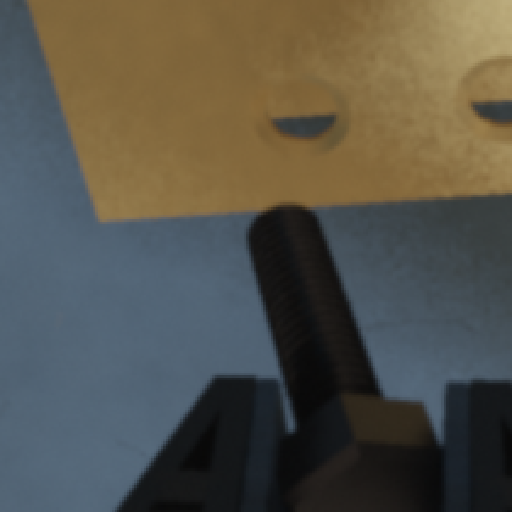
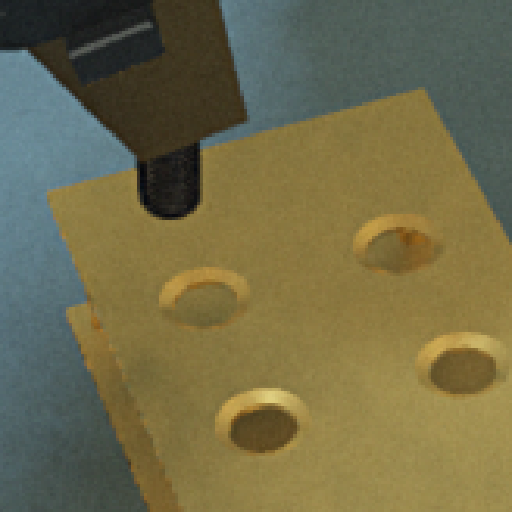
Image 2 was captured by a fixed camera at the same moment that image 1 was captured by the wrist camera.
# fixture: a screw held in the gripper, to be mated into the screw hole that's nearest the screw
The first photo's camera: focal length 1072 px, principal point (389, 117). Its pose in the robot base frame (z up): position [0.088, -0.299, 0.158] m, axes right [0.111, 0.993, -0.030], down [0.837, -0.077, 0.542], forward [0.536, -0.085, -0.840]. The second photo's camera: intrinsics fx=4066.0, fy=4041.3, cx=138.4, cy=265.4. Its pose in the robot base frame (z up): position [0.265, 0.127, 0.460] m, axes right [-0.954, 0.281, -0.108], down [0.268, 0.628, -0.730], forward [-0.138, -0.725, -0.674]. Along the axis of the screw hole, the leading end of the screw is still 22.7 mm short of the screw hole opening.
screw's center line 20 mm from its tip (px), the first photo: (316, 337)
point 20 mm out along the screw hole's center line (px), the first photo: (285, 200)
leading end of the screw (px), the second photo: (169, 194)
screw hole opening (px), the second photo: (205, 298)

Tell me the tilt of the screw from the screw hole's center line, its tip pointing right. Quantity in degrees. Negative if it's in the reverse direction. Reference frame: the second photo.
-3
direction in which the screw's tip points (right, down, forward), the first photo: [-0.27, -0.50, 0.82]
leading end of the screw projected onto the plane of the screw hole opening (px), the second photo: (184, 302)
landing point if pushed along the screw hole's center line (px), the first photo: (300, 134)
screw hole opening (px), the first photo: (300, 116)
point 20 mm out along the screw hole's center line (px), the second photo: (192, 204)
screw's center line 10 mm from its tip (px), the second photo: (168, 160)
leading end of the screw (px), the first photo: (283, 232)

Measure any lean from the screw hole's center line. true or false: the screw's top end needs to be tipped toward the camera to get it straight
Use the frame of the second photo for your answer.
false

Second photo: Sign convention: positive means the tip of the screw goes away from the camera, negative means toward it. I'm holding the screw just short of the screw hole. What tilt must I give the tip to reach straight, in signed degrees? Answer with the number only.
-17
